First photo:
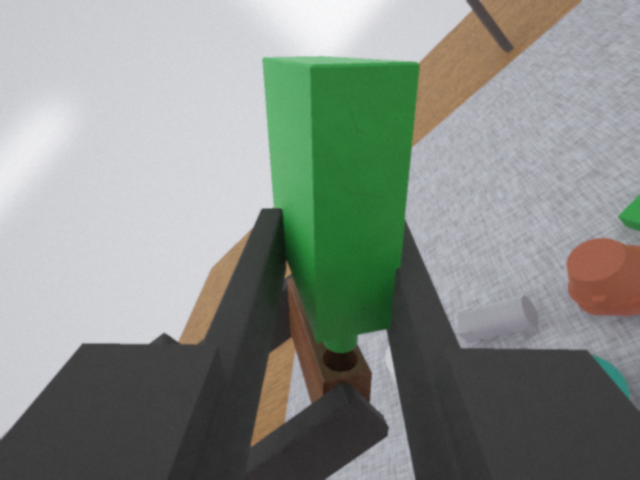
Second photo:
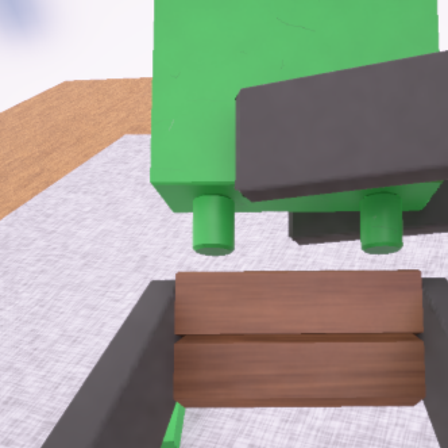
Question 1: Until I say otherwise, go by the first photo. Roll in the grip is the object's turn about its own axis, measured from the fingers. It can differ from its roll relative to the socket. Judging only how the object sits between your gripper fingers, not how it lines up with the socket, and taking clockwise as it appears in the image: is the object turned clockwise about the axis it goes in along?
No
